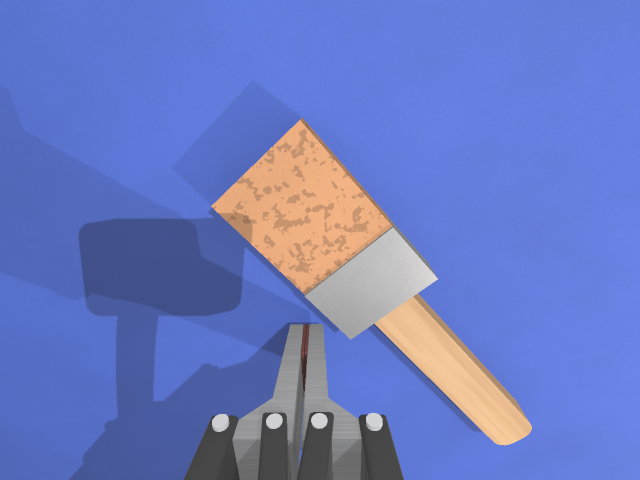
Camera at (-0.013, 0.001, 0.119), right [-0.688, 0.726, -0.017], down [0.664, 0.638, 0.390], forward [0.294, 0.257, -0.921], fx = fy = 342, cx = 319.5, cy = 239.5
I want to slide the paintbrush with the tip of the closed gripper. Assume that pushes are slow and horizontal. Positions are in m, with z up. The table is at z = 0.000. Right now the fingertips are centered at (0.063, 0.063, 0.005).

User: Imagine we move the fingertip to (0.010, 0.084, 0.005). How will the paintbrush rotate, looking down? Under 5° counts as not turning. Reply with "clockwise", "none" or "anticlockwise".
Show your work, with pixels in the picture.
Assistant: The push goes from (307, 347) to (440, 300).
In the picture, it goes mostly right.
The center of mass is at (385, 296).
The push's line passes below the center of mass.
Pushing right, below the center of mass, turns it counterclockwise.
Answer: anticlockwise
